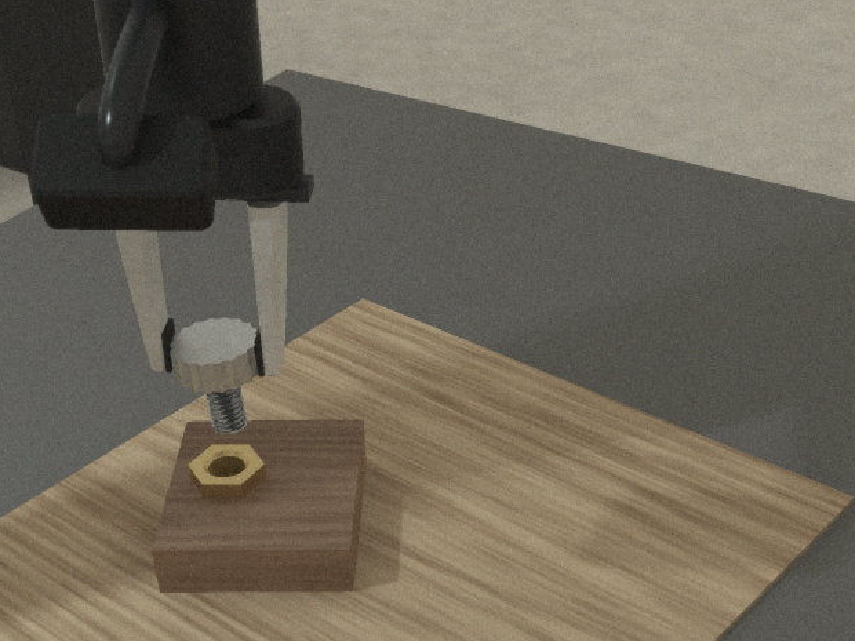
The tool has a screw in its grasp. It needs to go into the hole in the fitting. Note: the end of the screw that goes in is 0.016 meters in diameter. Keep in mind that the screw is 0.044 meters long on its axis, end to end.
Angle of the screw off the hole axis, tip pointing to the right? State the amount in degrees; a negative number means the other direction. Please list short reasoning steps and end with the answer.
Tip at (230, 425)
30 mm back along its center line: (218, 368)
If it were straight, that would be at (222, 368)
The difference has a component of 3.4 px to the left
At about 2.33 px/mm, that's 3.4 / 2.33 = 1.5 mm
Its back end leans asin(1.5 / 30) = 3° that way, so its tip points to the right
=> 3
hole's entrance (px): (226, 463)
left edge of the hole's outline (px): (207, 466)
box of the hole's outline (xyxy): [207, 452, 244, 474]
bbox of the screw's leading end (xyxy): [214, 416, 246, 434]
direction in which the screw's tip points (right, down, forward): [0.09, 0.79, 0.61]
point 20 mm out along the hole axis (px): (221, 427)
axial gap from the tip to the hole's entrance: 21.1 mm
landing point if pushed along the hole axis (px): (235, 463)
